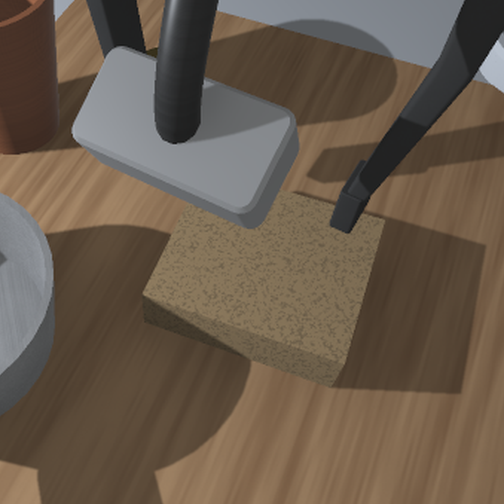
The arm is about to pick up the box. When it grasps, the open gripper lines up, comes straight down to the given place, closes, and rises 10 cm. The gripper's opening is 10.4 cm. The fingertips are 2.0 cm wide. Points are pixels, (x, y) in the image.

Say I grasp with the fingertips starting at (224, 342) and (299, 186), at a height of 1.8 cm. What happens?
It's held firmly, and lifts cleanly.
